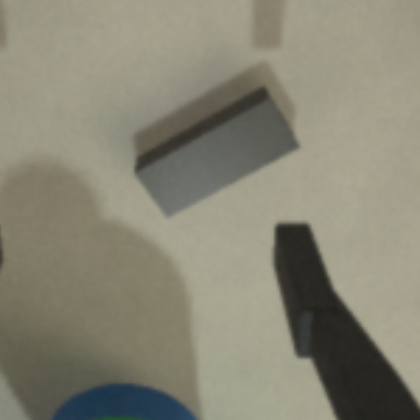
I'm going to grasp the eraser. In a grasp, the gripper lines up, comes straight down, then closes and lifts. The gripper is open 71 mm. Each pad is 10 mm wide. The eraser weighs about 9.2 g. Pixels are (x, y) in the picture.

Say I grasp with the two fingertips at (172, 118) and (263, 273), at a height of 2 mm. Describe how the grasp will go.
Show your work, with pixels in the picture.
Way in: clear.
The fingers overlap it by 9 mm from their tips.
Width at the pads: 22 mm
Once gripped, the pads press on it about 5° from head-on.
Weight: about 9.2 g
Center of mass: (215, 152), 7 mm horizontally from the middle of where it's gripped
The pads can hold that.
Answer: It's held firmly, and lifts cleanly.
